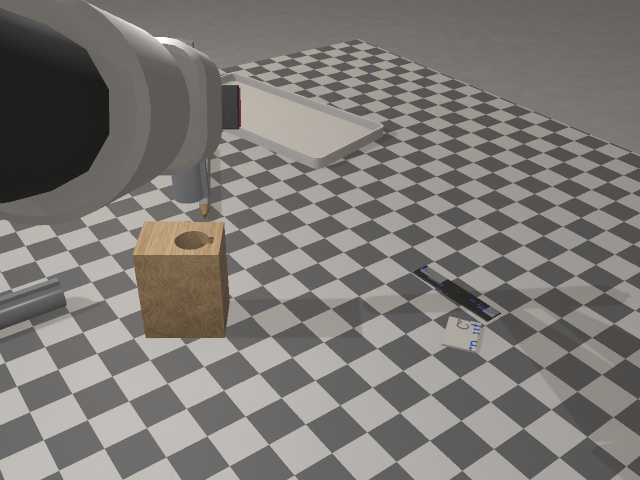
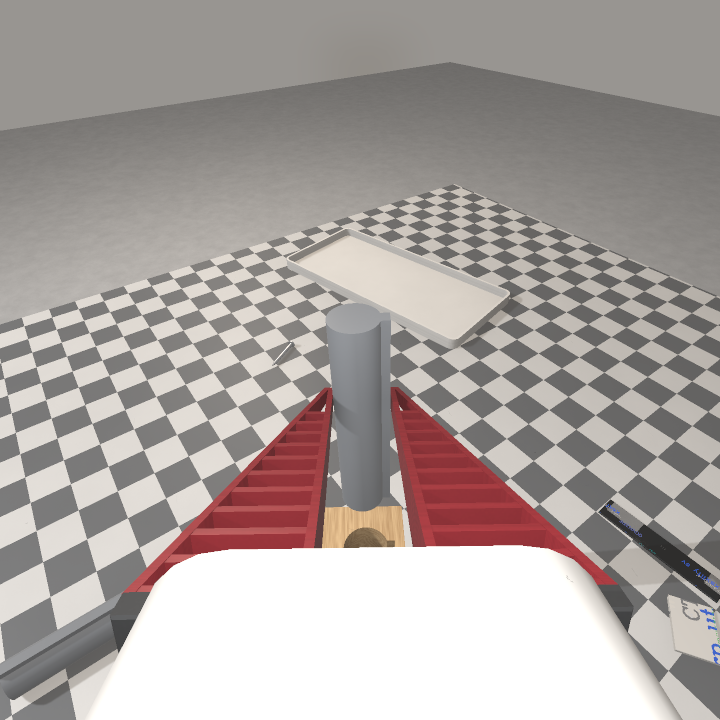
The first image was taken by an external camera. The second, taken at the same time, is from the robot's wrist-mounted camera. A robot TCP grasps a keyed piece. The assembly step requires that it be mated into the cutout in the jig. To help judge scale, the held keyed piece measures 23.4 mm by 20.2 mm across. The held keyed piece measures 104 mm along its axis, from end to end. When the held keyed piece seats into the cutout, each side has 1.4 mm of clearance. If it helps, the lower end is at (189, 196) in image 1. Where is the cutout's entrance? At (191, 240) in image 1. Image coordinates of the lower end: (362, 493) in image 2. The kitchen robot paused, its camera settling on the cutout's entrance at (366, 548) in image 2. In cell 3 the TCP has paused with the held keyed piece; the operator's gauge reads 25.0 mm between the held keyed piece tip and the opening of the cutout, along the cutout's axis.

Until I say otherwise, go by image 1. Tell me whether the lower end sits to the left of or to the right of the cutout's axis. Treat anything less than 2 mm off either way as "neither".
neither
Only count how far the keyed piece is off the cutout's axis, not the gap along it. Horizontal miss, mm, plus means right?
1 mm
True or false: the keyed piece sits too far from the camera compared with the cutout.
True
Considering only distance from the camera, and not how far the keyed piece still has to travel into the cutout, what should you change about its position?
Move it closer to the camera
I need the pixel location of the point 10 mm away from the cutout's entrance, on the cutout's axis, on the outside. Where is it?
(190, 227)
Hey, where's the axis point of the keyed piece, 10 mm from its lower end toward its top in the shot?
(187, 183)
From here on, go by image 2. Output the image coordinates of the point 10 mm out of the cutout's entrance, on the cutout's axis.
(366, 538)
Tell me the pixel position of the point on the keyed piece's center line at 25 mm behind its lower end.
(360, 461)
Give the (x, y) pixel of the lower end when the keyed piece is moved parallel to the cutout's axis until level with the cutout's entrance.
(362, 520)
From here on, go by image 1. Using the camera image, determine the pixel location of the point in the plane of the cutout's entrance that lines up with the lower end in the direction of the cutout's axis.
(192, 228)
